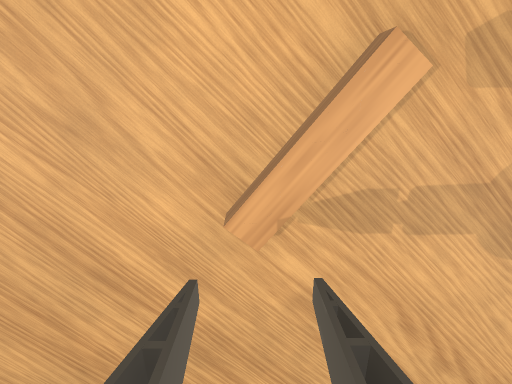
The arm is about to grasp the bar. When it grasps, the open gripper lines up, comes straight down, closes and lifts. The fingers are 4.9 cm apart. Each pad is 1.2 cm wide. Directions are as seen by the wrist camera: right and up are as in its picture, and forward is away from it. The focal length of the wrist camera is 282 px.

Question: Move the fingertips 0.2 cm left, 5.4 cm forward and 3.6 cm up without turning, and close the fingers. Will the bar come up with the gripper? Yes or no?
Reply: No
